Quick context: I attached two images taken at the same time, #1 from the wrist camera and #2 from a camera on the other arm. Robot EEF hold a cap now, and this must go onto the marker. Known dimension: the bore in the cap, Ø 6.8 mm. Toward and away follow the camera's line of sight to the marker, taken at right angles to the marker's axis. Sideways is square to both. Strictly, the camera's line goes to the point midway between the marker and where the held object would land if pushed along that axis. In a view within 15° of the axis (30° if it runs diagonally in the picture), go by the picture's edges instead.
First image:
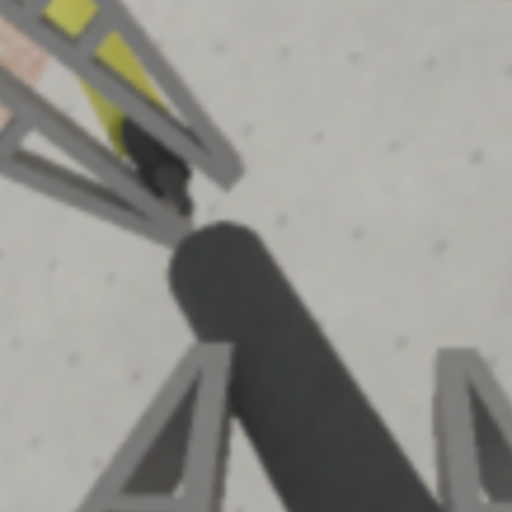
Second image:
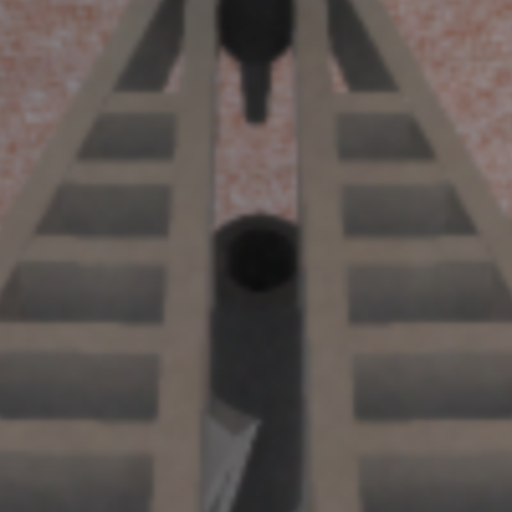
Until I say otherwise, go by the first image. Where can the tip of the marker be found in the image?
(187, 208)

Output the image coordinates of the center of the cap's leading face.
(217, 267)

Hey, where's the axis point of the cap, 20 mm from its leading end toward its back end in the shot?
(277, 369)

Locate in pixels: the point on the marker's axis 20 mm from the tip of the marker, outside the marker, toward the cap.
(233, 288)

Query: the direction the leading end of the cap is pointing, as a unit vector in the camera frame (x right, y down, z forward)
[-0.32, -0.50, 0.80]

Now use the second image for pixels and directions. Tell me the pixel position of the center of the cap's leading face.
(260, 259)

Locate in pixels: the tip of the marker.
(255, 117)

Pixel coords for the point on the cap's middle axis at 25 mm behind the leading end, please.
(258, 388)

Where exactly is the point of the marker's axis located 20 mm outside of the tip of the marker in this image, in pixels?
(255, 254)

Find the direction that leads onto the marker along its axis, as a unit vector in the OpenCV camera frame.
[0.00, -0.71, -0.70]

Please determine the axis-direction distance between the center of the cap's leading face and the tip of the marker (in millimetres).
18.0

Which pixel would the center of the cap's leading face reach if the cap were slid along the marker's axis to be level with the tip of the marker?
(260, 135)

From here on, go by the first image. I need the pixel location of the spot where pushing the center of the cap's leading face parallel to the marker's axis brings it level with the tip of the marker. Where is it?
(177, 197)

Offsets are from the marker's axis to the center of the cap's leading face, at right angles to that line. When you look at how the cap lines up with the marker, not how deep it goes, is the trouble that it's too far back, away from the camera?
No

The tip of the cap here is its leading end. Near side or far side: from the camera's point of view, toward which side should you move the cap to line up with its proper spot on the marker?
Far side

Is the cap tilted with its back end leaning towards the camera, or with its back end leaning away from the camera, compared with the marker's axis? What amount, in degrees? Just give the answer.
2° away

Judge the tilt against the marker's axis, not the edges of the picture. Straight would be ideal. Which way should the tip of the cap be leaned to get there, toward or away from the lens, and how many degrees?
Away from the lens, 2°
